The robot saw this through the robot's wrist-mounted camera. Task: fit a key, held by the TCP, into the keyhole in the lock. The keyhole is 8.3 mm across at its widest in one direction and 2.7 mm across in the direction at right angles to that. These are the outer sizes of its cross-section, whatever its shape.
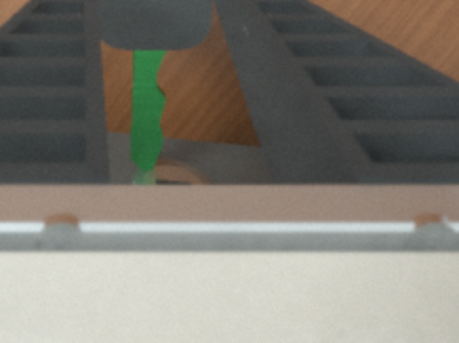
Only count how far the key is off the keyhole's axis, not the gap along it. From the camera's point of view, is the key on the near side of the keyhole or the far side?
The far side.
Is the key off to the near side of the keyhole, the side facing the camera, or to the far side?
far
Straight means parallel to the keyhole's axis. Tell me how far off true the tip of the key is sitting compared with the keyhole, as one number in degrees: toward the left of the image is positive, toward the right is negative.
-6°
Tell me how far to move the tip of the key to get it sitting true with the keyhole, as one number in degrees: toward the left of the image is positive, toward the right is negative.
6°
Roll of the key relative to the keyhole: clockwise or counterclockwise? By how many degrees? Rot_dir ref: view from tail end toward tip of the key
0°
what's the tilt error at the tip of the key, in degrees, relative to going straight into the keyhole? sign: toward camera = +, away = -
-3°
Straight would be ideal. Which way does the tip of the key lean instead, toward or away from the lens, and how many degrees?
Away from the lens, 3°
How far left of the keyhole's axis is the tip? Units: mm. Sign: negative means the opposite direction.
7
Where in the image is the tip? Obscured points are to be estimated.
[147, 167]
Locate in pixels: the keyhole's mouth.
[174, 185]
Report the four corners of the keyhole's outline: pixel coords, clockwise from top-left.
[155, 179], [191, 182], [193, 190], [156, 187]
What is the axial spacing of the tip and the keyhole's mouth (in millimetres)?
0 mm
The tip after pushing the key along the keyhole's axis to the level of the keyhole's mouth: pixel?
[146, 169]
